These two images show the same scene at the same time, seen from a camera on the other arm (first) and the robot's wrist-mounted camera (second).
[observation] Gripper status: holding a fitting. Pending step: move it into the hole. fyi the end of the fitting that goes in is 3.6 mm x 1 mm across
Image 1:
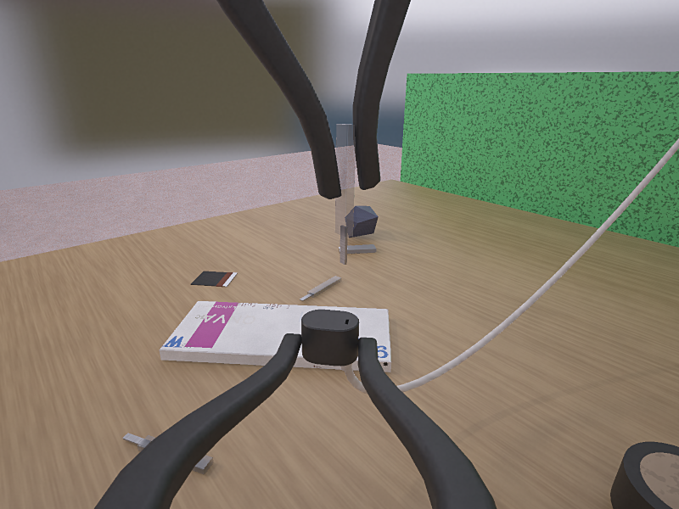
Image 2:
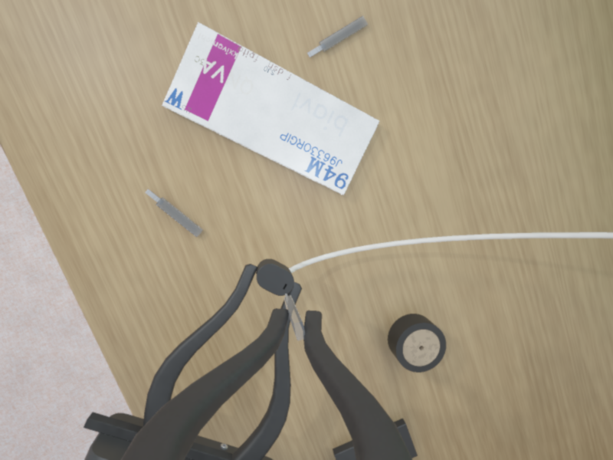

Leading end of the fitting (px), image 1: x=343, y=263
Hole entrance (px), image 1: x=346, y=321
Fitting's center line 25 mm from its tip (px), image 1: x=344, y=199
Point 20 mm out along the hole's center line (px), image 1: x=347, y=277
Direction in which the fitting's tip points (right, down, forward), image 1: [-0.02, 0.94, 0.34]
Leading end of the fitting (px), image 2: x=286, y=296
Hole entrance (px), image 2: x=284, y=286
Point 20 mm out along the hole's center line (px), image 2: x=288, y=296
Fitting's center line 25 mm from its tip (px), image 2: x=292, y=310
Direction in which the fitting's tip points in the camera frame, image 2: [-0.16, -0.09, 0.98]
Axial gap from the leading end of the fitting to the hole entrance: 2.55 cm
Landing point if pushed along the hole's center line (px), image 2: x=282, y=284
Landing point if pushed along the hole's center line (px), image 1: x=342, y=320
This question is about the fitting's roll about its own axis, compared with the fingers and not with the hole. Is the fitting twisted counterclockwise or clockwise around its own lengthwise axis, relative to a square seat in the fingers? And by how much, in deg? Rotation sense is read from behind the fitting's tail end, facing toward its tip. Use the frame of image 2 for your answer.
Hard to tell from this view: probably between 5° counterclockwise and 41° counterclockwise. I'd look again from closer, or from another side.
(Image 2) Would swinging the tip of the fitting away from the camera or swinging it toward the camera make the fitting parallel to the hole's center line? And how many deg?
1° toward
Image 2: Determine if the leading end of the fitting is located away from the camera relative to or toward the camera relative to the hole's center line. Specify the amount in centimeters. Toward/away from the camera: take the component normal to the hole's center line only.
0.18 cm toward
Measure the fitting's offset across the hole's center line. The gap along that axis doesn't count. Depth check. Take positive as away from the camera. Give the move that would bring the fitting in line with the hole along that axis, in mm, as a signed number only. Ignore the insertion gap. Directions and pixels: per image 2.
+1.8
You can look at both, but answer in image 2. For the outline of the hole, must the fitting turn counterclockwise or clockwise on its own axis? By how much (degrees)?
Can't tell exactly from this view: somewhere between 67° clockwise and 31° clockwise. A closer look or another angle would help.
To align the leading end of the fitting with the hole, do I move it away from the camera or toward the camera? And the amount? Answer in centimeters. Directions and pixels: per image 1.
0.08 cm toward
